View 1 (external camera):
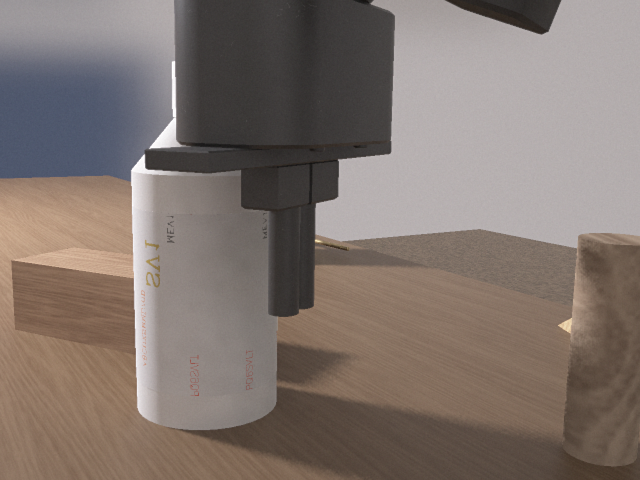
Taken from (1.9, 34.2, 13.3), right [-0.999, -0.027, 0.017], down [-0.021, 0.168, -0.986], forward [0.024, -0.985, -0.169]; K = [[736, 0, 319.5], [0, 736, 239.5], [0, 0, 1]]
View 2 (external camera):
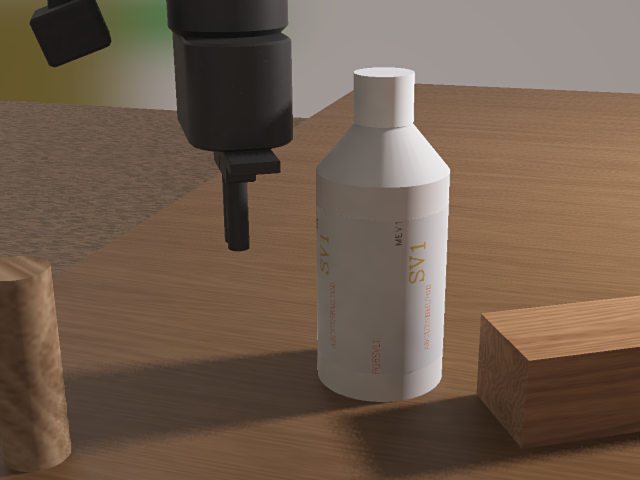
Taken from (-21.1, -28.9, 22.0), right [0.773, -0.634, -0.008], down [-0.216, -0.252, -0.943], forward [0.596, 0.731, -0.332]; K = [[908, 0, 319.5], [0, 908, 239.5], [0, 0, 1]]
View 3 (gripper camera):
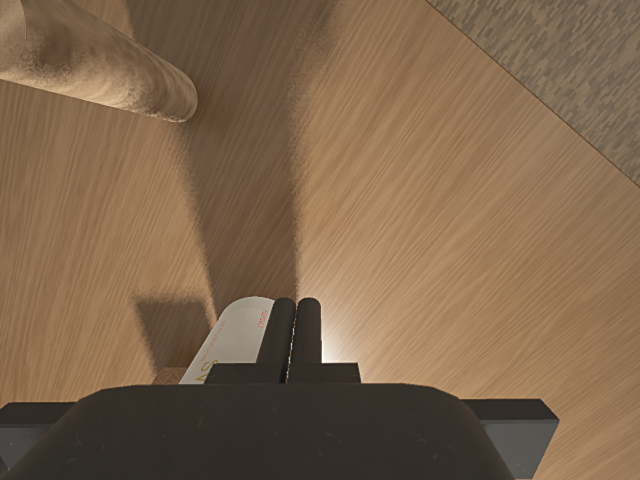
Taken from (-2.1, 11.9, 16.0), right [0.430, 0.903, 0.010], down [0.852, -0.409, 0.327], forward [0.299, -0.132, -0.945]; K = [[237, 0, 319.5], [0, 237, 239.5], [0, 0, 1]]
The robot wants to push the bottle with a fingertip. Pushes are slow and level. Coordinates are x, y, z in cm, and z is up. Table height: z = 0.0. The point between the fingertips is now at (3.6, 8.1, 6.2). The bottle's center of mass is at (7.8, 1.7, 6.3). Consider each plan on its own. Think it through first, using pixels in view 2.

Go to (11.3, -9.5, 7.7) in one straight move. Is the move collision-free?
Path of the gripper's tip: (237, 243) to (625, 276)
Height above the table: 6.2 cm to 7.7 cm
After 3.3 cm, the body of the gripper hits the bottle at (349, 133).
Answer: No

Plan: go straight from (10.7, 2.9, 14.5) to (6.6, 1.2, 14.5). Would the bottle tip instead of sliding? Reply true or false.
Center of mass: (381, 256)
Path: (410, 81) to (372, 95)
The push is 14.5 cm up, and the edge of the base is 3.2 cm past the center of mass.
Tipping takes table friction over about 0.2, and most tables have more.
Answer: true
